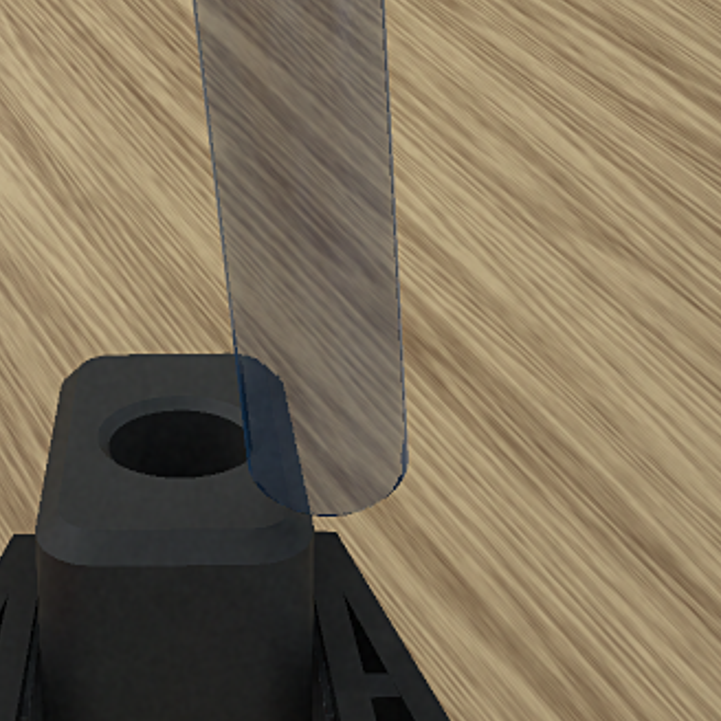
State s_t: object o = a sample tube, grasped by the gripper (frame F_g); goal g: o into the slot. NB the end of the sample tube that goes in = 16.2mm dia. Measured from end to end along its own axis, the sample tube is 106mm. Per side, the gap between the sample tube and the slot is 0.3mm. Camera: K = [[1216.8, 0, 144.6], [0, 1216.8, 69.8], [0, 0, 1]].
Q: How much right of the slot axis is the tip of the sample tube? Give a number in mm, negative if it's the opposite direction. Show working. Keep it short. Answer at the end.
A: Tip at (327, 463), slot at (180, 434)
Gap along the axis ≈ 5.5 mm
Pushed straight in, it lands at (327, 512)
Its miss has a component of 146.2 px right
Scale that way ≈ 9.2 px/mm
Offset = 146.2 / 9.2 = 15.9 mm
Answer: 15.9

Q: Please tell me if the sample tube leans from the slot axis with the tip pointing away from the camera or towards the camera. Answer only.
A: away

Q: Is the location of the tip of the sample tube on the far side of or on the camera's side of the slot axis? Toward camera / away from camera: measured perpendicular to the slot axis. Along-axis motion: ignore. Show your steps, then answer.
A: Tip at (327, 463), slot at (180, 434)
Gap along the axis ≈ 5.5 mm
Pushed straight in, it lands at (327, 512)
Its miss has a component of 74.4 px towards the camera
Scale that way ≈ 4.8 px/mm
Offset = 74.4 / 4.8 = 15.5 mm
Answer: camera's side

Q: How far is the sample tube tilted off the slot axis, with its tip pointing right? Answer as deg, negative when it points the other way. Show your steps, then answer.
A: Tip at (327, 463)
30 mm back along its center line: (305, 207)
If it were straight, that would be at (331, 179)
The difference has a component of 29.3 px left
At about 10.72 px/mm, that's 29.3 / 10.72 = 2.7 mm
Its rear end leans asin(2.7 / 30) = 5° that way, so its tip points right
Answer: 5

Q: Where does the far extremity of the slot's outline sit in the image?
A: (183, 400)

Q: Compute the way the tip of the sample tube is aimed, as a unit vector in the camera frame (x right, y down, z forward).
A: [0.13, 0.91, 0.40]

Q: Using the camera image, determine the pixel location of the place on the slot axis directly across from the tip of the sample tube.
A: (179, 390)
